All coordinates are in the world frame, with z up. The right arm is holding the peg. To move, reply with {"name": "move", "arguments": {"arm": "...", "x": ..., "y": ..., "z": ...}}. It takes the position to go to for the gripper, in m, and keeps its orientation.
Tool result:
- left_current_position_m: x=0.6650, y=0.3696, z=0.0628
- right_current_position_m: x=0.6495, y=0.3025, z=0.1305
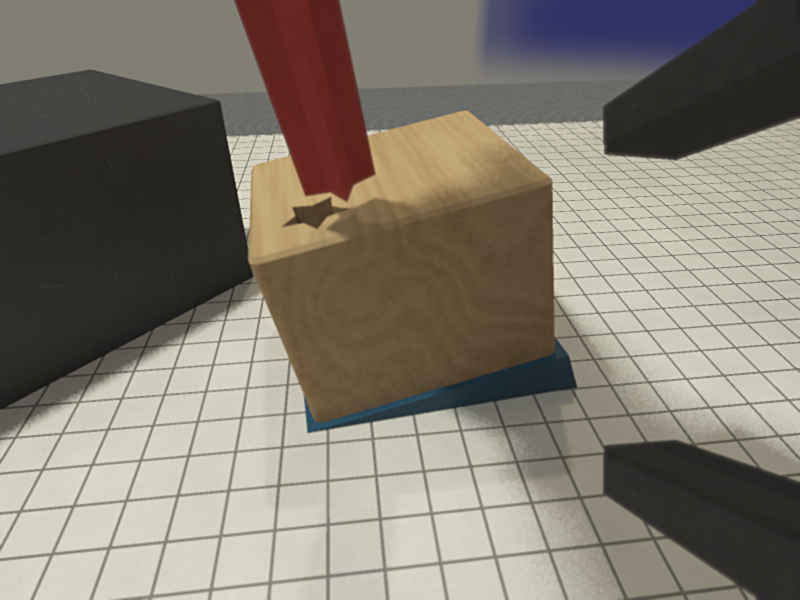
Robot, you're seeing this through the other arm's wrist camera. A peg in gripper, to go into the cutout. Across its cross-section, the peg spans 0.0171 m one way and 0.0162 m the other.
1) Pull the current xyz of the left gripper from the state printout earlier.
x=0.6650, y=0.3696, z=0.0628
